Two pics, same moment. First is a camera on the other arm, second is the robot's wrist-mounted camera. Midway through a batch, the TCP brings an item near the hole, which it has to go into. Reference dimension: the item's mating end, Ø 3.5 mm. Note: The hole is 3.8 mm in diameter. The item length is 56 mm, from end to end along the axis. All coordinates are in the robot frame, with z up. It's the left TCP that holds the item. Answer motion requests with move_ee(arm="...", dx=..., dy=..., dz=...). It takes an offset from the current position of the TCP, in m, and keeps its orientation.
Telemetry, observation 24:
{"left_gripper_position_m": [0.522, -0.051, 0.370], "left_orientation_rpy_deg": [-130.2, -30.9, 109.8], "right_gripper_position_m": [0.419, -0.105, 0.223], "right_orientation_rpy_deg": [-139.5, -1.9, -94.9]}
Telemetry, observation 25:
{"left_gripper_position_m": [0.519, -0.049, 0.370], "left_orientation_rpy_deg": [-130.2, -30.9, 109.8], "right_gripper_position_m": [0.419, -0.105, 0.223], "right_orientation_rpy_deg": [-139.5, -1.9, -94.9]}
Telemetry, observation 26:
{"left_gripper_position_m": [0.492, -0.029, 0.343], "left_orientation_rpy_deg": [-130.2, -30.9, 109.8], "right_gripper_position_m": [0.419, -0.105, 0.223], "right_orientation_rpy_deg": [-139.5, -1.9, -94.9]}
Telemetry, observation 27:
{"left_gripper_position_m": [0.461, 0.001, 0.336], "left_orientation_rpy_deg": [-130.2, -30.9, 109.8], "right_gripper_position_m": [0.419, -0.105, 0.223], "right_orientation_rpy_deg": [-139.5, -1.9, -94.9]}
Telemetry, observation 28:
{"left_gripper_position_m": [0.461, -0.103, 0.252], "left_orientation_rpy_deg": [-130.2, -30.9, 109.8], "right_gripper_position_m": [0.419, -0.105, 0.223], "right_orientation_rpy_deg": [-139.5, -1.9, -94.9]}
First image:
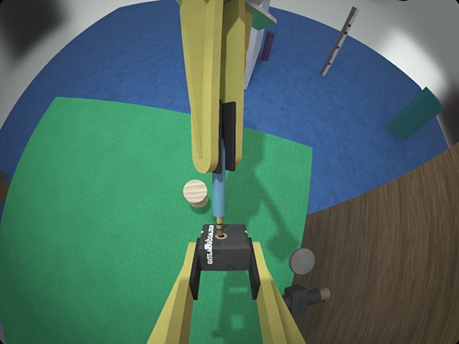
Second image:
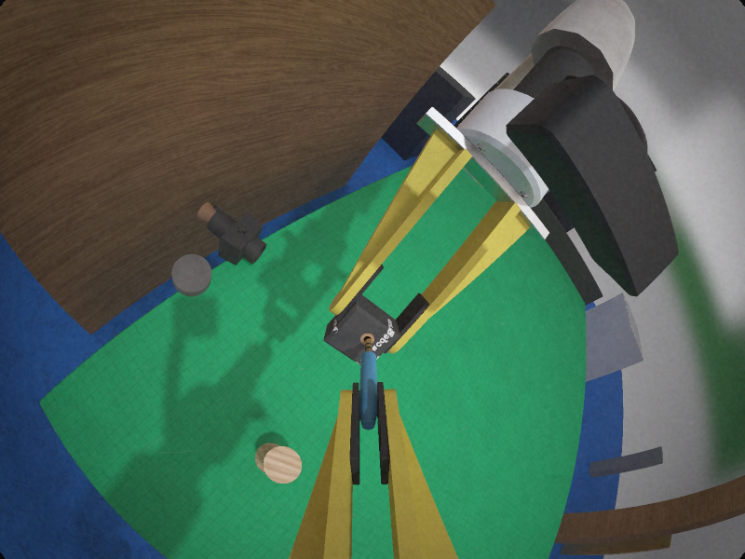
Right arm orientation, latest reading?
[-139.5, -1.9, -94.9]
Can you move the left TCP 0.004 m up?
move_ee(arm="left", dx=0.000, dy=0.000, dz=0.004)
